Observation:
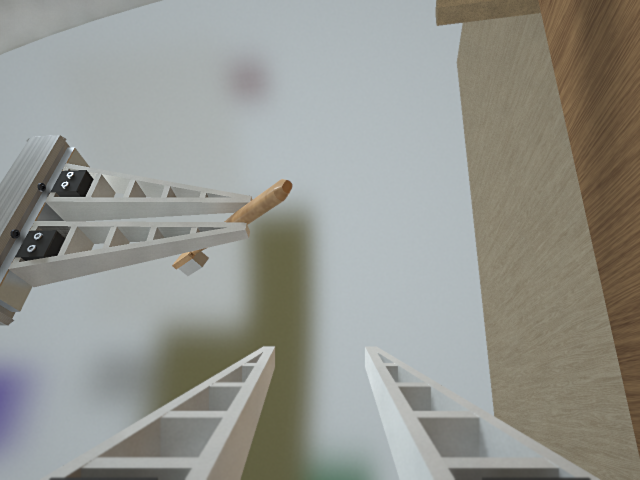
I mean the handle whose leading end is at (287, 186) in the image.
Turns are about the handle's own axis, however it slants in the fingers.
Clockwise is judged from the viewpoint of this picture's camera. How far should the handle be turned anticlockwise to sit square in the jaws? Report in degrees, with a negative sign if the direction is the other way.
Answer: 20
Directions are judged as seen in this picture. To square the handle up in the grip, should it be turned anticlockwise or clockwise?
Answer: Anticlockwise
